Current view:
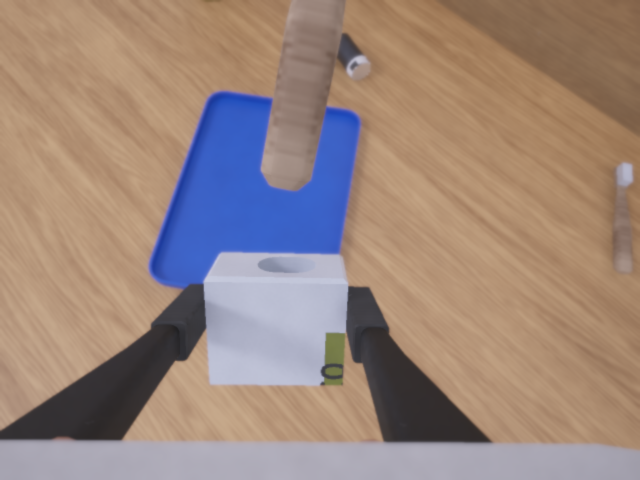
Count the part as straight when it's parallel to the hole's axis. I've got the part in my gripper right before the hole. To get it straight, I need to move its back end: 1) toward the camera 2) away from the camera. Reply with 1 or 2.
2
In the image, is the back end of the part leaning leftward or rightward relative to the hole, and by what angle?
Rightward, 10°
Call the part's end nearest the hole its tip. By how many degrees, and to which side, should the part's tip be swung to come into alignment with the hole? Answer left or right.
10 degrees, right
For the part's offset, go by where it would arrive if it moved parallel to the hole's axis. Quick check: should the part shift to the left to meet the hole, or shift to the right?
It should shift to the right.
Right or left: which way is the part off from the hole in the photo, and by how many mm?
Left, 1 mm
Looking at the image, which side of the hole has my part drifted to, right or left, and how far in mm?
Left, 1 mm
